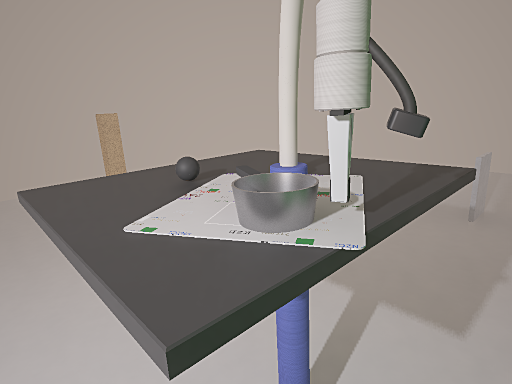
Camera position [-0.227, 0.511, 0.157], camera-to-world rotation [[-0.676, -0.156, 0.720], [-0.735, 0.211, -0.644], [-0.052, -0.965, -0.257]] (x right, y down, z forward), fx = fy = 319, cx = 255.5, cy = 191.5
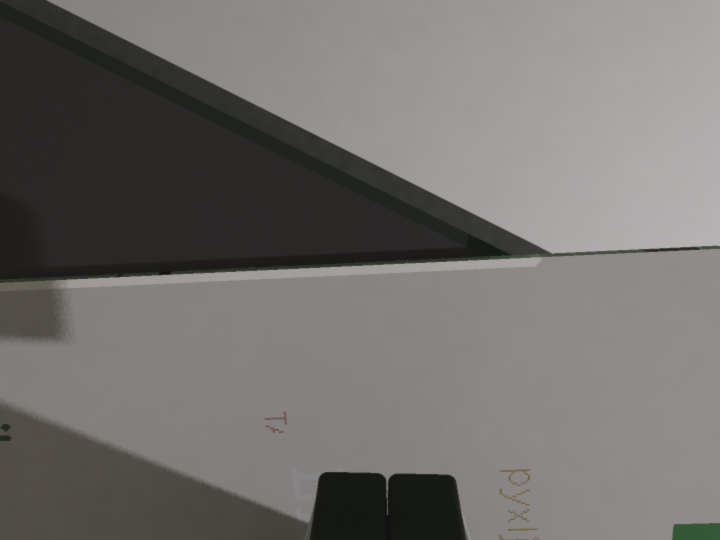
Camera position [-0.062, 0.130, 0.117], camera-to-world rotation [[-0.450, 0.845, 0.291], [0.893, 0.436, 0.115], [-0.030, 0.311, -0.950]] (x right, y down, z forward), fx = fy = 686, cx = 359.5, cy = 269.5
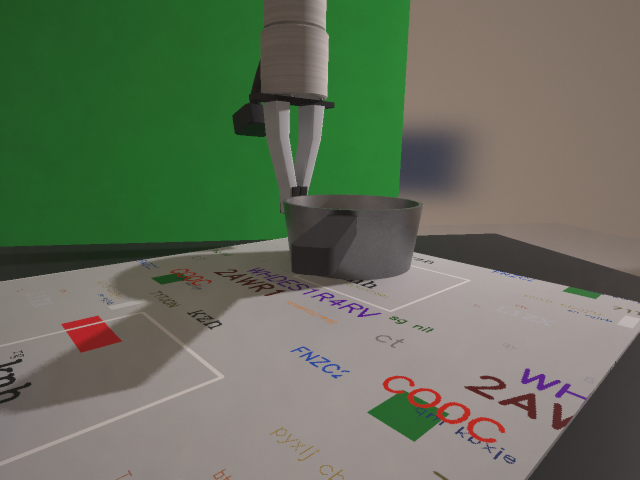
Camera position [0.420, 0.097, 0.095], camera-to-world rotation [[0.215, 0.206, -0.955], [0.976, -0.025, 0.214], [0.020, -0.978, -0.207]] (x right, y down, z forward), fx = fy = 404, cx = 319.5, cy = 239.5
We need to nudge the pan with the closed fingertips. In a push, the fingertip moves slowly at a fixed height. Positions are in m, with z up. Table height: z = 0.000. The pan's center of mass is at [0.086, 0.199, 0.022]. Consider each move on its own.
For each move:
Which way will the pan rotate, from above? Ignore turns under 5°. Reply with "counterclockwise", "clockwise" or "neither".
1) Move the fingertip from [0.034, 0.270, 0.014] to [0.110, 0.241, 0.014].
clockwise
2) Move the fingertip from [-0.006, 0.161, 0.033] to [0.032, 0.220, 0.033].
clockwise
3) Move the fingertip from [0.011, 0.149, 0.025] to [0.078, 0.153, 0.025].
counterclockwise
